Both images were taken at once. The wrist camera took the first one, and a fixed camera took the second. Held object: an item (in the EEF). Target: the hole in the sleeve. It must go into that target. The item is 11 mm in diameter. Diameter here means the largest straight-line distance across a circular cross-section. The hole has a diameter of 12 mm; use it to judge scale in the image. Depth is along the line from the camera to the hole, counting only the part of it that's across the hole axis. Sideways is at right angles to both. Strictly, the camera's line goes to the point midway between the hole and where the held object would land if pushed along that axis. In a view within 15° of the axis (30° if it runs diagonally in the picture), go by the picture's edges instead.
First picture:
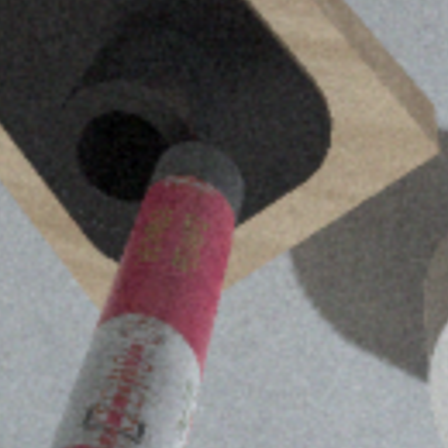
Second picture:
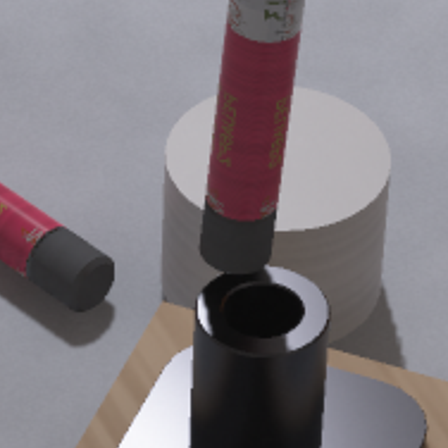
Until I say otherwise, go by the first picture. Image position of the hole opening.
[123, 158]

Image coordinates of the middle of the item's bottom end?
[199, 180]

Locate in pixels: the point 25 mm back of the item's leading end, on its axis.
[171, 272]

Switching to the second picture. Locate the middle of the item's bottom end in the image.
[234, 255]

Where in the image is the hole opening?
[262, 309]

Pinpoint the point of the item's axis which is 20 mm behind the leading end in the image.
[247, 152]

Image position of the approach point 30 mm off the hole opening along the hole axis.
[271, 156]

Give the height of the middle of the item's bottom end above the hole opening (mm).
2.5

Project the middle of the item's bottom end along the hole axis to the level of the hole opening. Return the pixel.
[234, 267]

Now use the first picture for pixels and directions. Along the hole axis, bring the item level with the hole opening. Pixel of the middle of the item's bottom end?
[201, 173]

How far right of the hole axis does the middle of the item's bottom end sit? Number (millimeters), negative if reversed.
+9.7

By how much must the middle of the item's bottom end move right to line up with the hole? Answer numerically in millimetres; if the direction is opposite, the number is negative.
-9.7

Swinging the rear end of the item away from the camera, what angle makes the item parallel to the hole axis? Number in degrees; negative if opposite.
-4

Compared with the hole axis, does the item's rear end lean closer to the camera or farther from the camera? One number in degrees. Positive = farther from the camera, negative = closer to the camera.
+4

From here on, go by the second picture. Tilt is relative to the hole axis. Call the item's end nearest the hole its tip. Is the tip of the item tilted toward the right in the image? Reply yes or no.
no

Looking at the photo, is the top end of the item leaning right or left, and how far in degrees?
Right, 3°
